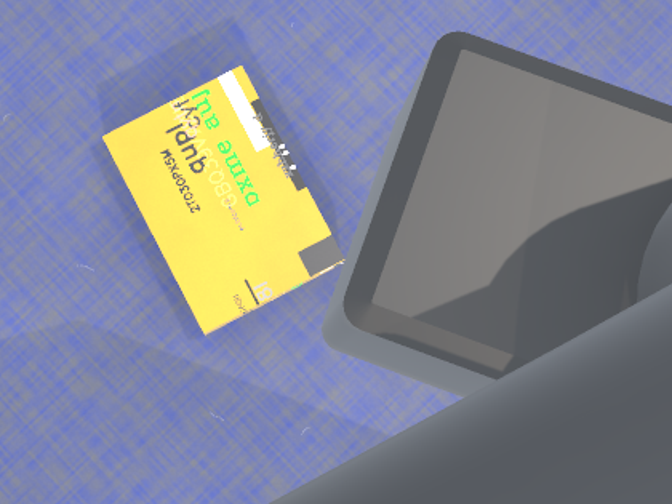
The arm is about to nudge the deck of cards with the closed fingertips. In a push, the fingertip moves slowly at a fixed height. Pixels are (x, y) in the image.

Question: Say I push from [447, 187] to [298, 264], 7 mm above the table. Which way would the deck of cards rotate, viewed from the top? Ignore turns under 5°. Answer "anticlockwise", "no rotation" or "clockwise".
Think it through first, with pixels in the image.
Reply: In the image, it goes mostly left.
The center of mass is at [223, 200].
The push's line passes below the center of mass.
Pushing left, below the center of mass, turns it clockwise.
Answer: clockwise
